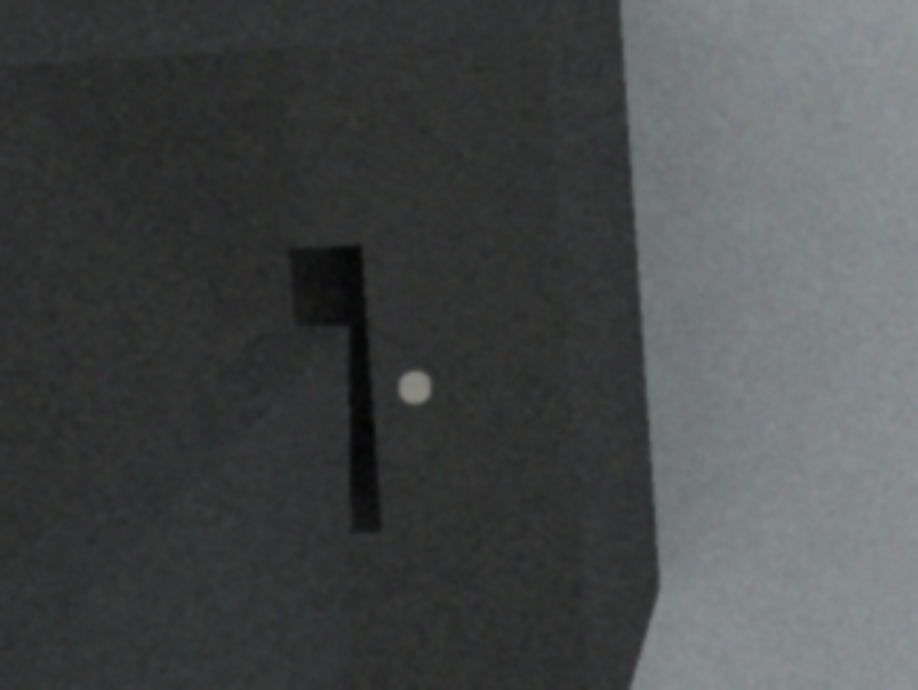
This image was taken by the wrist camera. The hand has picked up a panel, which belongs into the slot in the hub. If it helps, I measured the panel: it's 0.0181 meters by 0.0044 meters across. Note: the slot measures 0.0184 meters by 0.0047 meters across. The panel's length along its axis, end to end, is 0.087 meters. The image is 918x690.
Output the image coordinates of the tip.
[311, 490]

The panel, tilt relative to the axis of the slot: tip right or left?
Right

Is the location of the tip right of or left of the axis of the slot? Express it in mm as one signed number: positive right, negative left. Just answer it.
4.1

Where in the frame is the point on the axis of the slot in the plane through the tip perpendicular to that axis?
[236, 519]

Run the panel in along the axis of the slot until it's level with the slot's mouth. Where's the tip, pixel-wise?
[400, 365]

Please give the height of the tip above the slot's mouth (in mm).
25.0 mm

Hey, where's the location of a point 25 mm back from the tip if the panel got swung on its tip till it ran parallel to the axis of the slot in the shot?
[188, 662]

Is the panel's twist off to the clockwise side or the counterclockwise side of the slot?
clockwise

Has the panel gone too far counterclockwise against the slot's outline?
No

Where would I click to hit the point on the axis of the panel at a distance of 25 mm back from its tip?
[167, 662]

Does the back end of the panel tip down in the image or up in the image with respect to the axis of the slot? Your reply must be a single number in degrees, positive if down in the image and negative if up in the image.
0

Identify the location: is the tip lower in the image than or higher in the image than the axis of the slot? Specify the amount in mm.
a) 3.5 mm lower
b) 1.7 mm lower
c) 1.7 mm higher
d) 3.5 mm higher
c

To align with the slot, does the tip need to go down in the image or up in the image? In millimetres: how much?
Down, 1.7 mm
